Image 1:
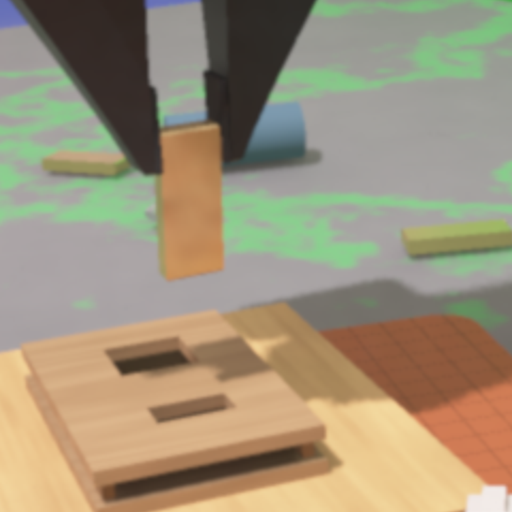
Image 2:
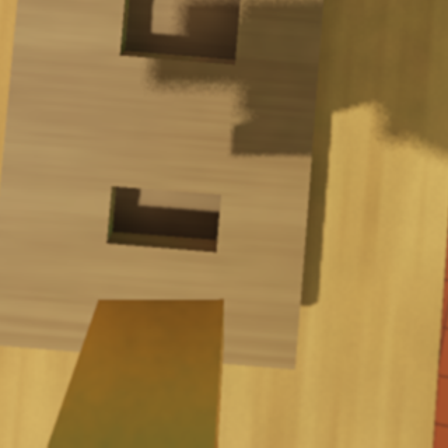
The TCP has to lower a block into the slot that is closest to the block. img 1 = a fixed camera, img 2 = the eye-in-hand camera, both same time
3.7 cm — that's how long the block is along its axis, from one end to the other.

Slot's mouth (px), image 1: [191, 407]
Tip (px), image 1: [191, 272]
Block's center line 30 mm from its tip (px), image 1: [187, 155]
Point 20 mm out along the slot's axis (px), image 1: [184, 330]
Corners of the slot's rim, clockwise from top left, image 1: [146, 408], [224, 392], [236, 407], [157, 423]
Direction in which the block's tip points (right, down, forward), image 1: [0.00, 0.91, 0.42]
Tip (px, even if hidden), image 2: [162, 315]
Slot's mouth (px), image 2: [164, 219]
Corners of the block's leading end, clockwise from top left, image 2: [105, 300], [219, 299], [219, 330], [106, 330]
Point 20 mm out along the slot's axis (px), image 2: [140, 297]
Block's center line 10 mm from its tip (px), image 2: [145, 400]
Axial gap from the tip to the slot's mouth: 31.7 mm
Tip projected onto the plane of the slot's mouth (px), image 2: [192, 185]
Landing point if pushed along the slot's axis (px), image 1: [202, 395]
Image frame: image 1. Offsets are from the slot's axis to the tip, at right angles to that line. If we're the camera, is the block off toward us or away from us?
away from us
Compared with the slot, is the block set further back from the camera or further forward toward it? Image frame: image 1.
Further back
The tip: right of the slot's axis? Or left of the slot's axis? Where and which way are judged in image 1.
Right
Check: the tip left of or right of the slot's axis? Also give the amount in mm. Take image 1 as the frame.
Right, 2.9 mm
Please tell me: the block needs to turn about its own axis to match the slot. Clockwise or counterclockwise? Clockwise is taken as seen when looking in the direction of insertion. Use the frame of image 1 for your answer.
Clockwise
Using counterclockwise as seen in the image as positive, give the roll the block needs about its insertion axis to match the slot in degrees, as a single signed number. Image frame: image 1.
-5
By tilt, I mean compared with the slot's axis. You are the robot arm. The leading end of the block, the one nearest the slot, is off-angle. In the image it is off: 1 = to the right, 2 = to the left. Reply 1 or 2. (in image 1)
2
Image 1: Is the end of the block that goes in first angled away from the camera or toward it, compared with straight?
away
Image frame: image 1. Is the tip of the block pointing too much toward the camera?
No
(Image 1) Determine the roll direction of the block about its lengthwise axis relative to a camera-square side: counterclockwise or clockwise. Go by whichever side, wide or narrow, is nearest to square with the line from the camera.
Counterclockwise
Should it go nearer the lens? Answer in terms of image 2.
No
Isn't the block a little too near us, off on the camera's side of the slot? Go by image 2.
Yes
